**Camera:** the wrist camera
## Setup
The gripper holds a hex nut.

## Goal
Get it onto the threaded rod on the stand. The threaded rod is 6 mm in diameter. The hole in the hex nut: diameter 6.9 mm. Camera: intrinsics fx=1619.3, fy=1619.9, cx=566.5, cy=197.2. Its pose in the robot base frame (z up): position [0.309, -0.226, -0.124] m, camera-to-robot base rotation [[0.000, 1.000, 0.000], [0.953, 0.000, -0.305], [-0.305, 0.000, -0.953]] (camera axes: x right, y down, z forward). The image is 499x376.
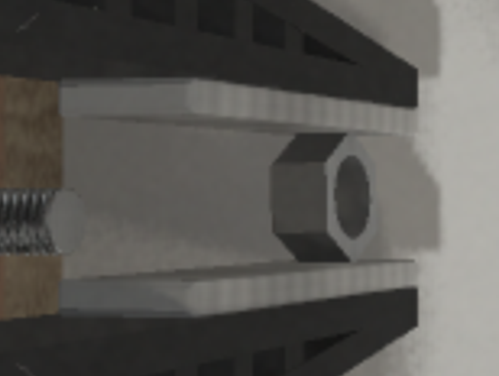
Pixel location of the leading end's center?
x=296, y=198
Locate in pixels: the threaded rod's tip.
x=68, y=221
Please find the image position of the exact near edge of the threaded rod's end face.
x=47, y=221
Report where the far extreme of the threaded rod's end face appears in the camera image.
x=88, y=221
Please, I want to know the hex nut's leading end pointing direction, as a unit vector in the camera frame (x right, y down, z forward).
[-0.95, 0.03, 0.30]
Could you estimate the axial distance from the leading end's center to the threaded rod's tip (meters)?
0.021 m
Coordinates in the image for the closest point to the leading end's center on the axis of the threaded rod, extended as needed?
x=284, y=222
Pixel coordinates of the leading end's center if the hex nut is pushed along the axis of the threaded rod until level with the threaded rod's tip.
x=83, y=198
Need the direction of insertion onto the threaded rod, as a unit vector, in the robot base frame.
[0.00, -1.00, 0.00]
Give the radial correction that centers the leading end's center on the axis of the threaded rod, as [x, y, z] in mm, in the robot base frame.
[2.0, 0.0, 2.2]
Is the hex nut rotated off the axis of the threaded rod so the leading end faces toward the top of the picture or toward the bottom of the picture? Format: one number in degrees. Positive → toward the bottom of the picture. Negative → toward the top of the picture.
2
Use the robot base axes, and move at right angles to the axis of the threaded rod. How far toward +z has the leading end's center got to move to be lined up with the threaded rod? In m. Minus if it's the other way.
0.002
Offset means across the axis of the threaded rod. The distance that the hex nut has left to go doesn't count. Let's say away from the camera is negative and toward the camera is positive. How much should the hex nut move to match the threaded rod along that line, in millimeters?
+2 mm
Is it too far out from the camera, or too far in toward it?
Too far out from the camera, 2 mm.
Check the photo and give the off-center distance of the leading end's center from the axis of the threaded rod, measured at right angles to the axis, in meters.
0.003 m
